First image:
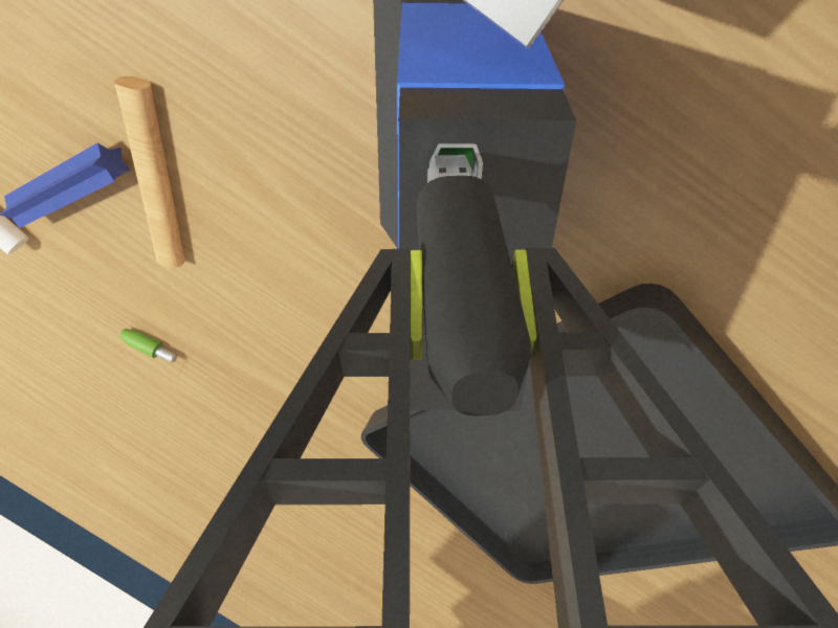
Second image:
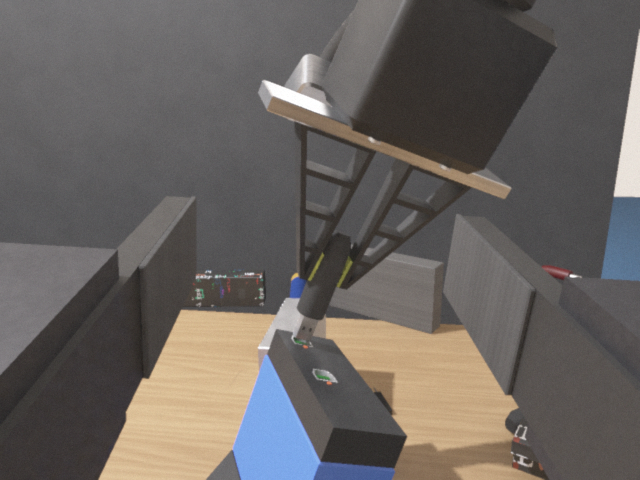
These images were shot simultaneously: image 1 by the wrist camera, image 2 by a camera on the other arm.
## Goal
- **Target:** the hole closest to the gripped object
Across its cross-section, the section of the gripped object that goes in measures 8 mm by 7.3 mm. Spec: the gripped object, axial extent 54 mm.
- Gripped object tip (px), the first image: (449, 172)
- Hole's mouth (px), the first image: (455, 166)
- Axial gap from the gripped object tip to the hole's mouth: 2.2 mm
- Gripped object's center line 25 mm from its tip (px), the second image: (319, 289)

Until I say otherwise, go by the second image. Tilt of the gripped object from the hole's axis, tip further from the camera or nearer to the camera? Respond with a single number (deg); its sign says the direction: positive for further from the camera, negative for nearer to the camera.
-1.1
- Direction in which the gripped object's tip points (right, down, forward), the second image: [-0.36, 0.92, 0.15]
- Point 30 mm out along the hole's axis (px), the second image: (322, 283)
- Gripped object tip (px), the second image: (300, 336)

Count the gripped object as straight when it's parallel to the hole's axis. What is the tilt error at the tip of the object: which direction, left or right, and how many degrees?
Left, 1.9°
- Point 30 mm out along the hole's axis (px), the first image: (465, 263)
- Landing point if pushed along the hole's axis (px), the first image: (448, 166)

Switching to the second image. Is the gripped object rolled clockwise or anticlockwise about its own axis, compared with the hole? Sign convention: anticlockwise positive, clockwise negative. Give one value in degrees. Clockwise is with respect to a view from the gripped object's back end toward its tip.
+0.9
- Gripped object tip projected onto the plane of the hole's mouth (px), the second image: (298, 340)
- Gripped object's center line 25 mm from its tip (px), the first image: (462, 252)
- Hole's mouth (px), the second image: (301, 341)

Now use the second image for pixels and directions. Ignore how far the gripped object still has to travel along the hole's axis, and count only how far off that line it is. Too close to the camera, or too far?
Too close.
